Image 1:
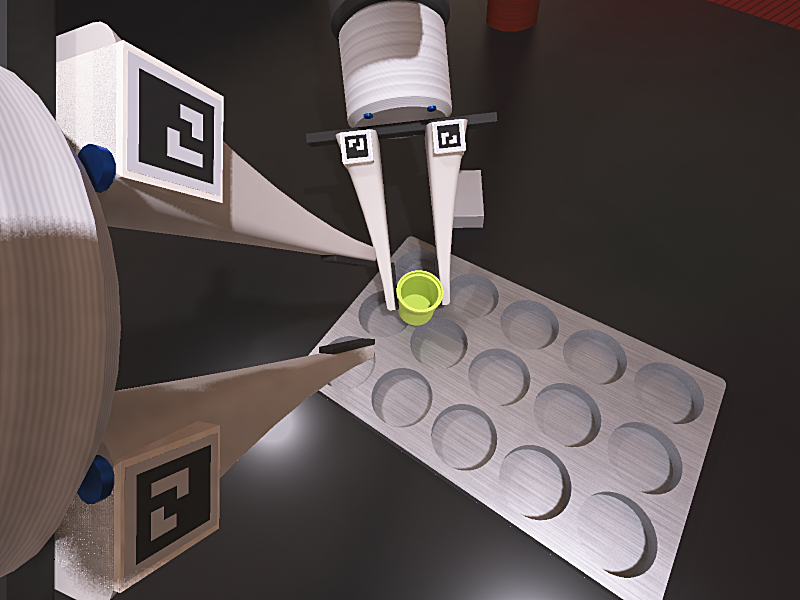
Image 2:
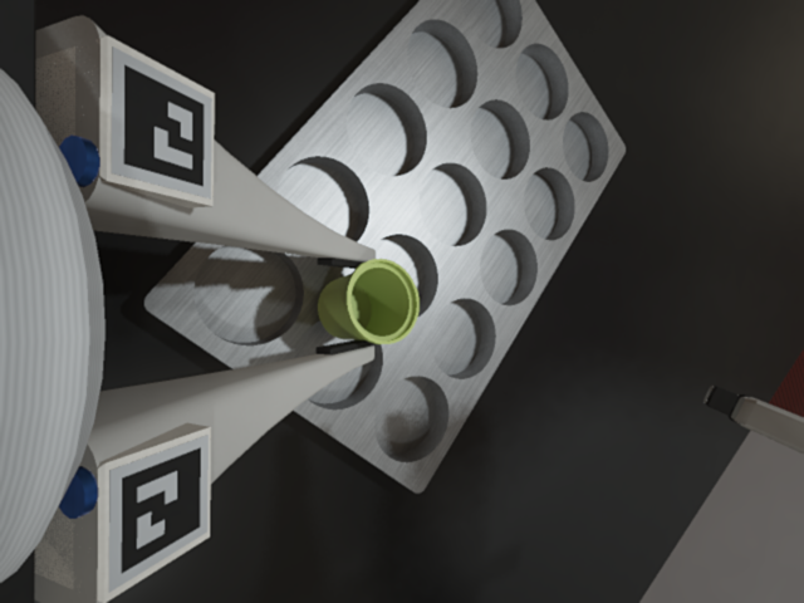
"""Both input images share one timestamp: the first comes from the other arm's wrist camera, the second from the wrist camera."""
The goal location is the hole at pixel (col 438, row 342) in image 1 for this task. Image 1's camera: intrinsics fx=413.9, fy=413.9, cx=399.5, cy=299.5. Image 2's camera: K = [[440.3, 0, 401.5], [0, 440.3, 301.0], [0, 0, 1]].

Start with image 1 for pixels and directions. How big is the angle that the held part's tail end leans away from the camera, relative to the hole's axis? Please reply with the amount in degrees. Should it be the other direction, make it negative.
-6
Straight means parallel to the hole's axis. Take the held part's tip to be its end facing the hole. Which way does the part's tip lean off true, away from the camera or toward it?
Away
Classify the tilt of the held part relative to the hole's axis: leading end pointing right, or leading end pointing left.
left
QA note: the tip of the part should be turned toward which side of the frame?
Right
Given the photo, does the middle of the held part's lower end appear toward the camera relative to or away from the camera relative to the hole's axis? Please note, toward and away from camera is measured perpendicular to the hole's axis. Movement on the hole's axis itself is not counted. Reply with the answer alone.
away
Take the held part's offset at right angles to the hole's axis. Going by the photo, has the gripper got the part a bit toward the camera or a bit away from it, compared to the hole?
A bit away from the camera, 23 mm.
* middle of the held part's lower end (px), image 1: (415, 309)
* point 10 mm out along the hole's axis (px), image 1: (438, 334)
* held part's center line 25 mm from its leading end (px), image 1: (420, 290)
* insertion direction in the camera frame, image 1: [0.08, 0.54, 0.84]
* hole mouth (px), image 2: (401, 278)
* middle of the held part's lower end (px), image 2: (346, 308)
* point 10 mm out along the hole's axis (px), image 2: (414, 277)
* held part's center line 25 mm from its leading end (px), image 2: (384, 301)
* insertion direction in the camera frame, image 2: [-0.49, -0.03, 0.87]
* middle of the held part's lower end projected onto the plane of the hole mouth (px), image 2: (343, 308)
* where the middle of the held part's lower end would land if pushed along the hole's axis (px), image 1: (415, 311)
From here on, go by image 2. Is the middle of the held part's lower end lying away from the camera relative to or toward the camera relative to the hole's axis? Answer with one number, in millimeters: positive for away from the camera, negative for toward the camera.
-24
